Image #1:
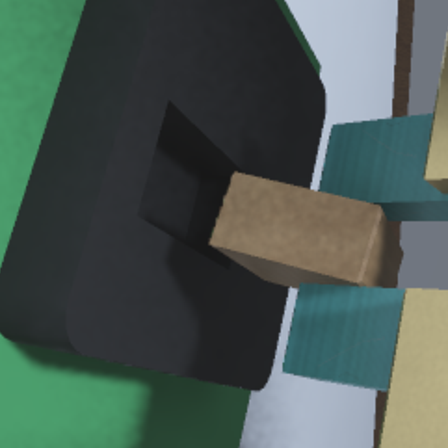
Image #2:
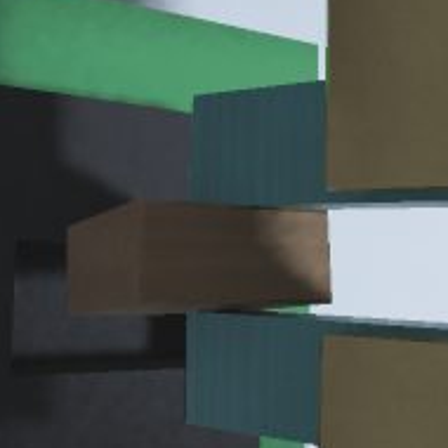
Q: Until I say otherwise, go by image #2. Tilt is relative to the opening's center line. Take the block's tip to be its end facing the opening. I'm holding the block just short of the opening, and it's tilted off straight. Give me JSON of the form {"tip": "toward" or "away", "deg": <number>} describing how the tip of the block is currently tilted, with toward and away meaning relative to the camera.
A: {"tip": "away", "deg": 3.7}
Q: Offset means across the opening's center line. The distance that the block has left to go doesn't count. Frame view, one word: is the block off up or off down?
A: up
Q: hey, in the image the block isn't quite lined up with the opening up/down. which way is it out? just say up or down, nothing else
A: up
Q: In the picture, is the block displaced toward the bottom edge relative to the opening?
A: No
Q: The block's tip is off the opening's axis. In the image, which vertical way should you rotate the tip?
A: Up
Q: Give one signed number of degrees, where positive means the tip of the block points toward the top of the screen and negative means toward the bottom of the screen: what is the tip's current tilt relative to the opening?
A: -6.3
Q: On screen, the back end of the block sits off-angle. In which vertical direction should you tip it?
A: Down
